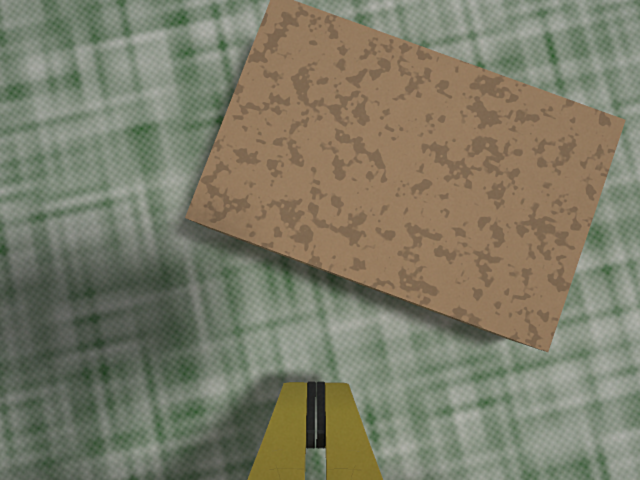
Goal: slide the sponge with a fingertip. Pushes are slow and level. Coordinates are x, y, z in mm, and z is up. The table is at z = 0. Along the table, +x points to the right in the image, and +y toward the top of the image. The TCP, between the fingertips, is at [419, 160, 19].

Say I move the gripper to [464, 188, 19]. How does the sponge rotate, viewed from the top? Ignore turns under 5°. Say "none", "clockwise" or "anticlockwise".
anticlockwise
